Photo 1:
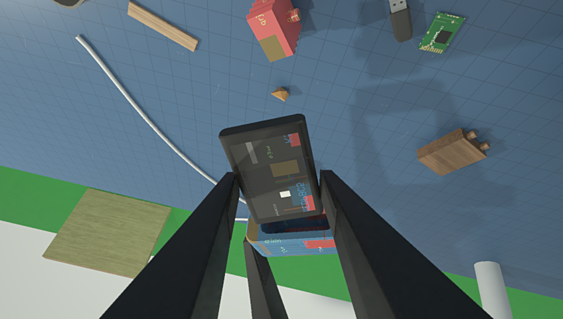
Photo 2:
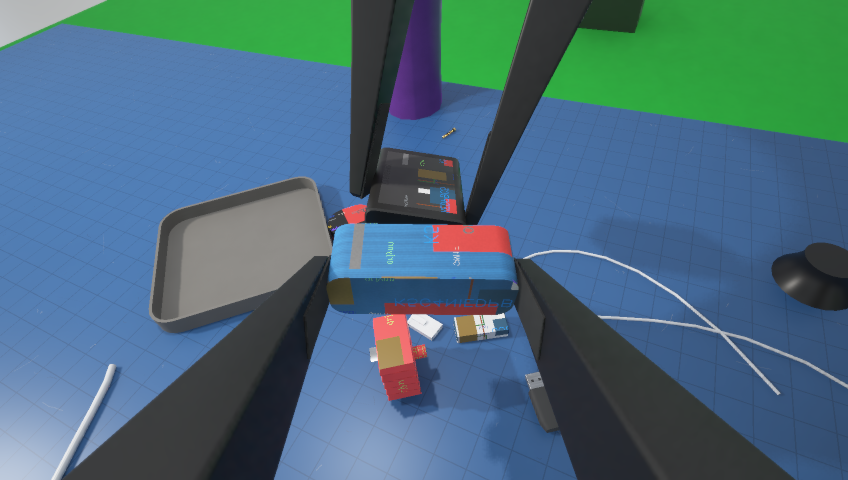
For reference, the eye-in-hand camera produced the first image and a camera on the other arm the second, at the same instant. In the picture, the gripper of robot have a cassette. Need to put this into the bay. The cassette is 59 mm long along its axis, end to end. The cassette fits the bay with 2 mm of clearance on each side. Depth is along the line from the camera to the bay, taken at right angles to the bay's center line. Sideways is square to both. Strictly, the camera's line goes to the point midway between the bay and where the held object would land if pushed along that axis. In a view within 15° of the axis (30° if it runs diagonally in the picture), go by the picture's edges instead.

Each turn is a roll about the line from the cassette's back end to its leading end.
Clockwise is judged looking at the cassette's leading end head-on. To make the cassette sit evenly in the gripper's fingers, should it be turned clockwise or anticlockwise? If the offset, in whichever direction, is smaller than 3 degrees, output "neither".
neither
